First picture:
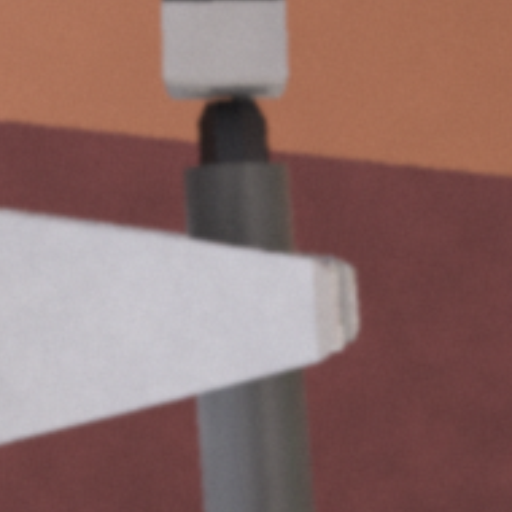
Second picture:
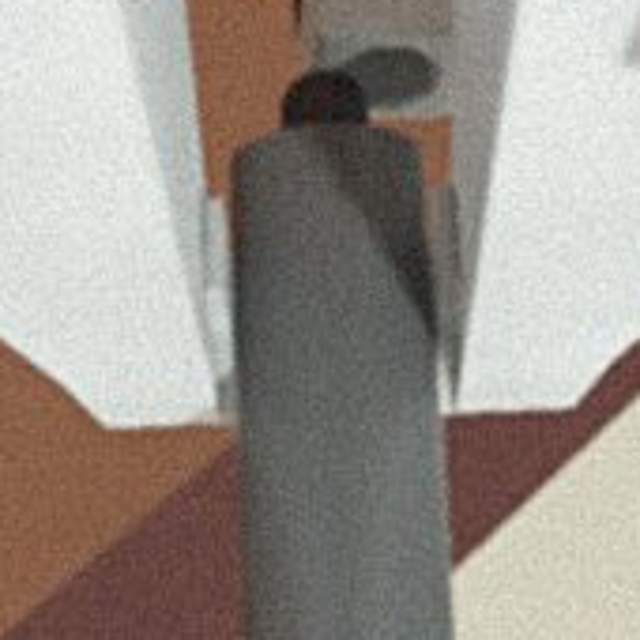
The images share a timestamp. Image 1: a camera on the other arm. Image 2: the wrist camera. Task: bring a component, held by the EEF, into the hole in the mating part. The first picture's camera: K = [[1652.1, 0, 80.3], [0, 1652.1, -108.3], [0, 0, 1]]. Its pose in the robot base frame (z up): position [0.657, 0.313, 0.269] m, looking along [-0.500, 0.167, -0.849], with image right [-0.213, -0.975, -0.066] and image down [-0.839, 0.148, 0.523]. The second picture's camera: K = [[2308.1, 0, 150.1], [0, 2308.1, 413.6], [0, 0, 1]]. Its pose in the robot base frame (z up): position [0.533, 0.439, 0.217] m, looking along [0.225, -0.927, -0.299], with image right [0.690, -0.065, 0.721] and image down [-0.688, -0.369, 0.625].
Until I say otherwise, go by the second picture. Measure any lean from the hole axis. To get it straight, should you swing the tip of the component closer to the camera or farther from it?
farther
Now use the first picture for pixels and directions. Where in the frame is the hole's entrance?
(225, 91)
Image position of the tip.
(230, 101)
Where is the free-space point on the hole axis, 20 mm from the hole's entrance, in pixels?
(233, 385)
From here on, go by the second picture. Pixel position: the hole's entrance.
(386, 79)
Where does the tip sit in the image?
(323, 87)
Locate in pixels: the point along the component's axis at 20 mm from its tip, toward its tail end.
(337, 408)
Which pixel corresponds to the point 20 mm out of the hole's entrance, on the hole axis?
(418, 392)
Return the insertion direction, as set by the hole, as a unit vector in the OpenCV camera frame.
[-0.04, -0.89, 0.46]
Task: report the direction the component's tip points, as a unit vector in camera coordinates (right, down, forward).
[-0.01, -0.91, 0.42]
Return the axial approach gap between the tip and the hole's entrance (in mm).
0
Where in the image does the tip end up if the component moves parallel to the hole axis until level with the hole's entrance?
(322, 83)
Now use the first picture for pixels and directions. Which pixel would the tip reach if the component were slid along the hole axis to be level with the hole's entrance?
(230, 98)
